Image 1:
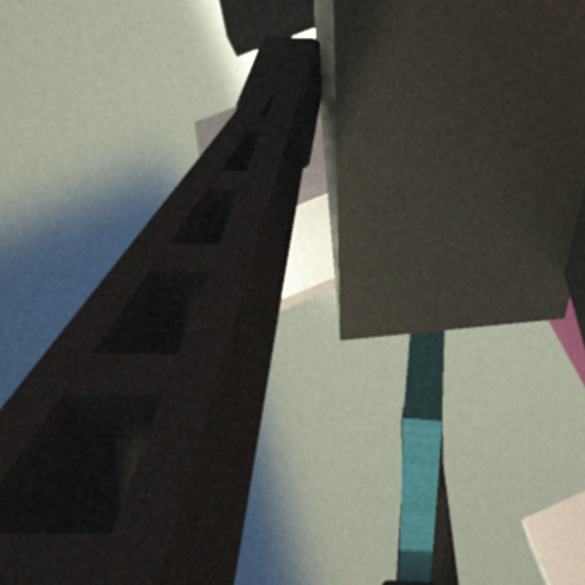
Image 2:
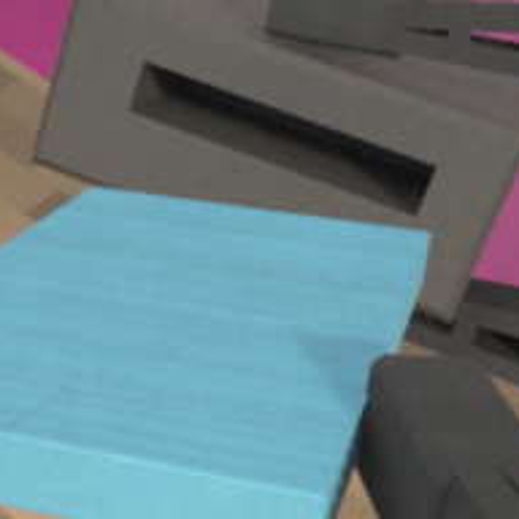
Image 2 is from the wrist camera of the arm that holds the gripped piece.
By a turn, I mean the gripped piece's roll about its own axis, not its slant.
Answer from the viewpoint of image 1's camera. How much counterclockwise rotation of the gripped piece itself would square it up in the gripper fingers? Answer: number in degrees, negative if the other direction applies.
0
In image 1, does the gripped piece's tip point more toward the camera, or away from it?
Toward
